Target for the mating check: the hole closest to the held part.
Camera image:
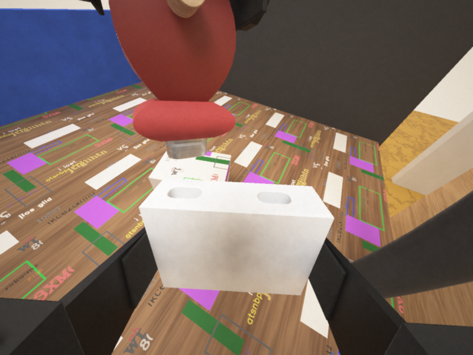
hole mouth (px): (185, 191)
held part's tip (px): (187, 154)
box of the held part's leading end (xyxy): [168, 149, 206, 159]
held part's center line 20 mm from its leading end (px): (181, 82)
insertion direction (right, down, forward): [-0.04, 0.88, 0.48]
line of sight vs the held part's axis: 70°
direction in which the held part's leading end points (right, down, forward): [-0.06, 0.88, 0.47]
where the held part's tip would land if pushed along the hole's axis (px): (192, 194)
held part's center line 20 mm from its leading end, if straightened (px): (180, 82)
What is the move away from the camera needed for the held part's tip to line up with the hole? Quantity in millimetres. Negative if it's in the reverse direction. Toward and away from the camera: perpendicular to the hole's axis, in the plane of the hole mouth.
2.6
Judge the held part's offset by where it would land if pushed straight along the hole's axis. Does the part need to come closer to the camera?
No.
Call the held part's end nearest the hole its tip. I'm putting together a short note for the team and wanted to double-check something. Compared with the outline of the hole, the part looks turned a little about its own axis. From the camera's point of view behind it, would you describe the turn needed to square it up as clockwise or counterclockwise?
Clockwise
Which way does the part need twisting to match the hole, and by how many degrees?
Clockwise, 31°
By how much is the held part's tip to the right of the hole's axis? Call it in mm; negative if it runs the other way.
2.4
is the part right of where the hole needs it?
yes
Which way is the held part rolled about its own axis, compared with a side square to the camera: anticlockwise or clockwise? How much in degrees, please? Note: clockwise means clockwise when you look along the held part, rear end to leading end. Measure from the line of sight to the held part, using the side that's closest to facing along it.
13° anticlockwise
